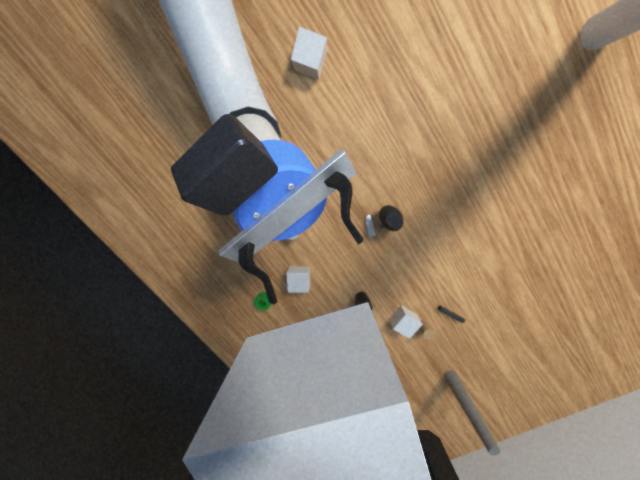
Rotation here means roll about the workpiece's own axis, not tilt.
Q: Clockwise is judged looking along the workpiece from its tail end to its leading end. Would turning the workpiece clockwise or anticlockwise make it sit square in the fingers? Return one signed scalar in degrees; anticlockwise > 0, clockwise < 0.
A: -18
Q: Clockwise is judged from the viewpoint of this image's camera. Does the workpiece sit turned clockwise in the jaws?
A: no
